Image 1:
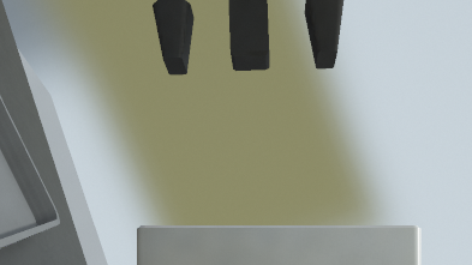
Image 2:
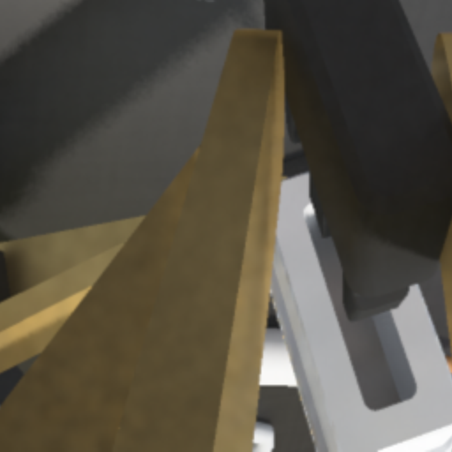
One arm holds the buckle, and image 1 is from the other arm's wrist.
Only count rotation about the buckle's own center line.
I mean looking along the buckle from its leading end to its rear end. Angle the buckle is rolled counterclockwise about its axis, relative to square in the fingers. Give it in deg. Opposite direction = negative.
-19

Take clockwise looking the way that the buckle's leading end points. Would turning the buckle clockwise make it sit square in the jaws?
Yes

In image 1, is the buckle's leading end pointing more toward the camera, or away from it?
Toward

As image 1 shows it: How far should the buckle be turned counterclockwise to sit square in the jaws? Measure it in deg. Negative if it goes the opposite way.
+19
